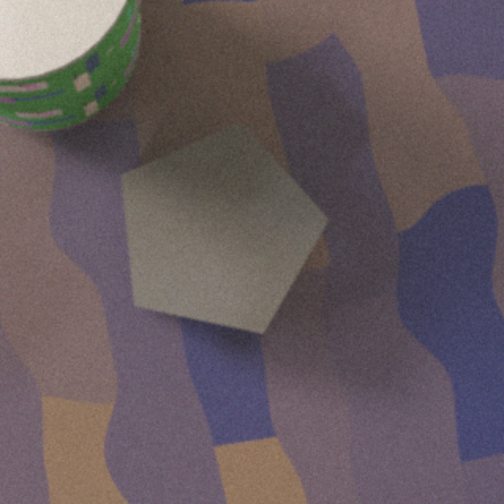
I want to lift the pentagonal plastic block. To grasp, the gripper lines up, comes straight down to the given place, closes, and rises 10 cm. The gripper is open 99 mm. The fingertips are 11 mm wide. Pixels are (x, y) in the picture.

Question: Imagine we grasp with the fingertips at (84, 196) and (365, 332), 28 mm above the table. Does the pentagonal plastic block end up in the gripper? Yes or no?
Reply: Yes
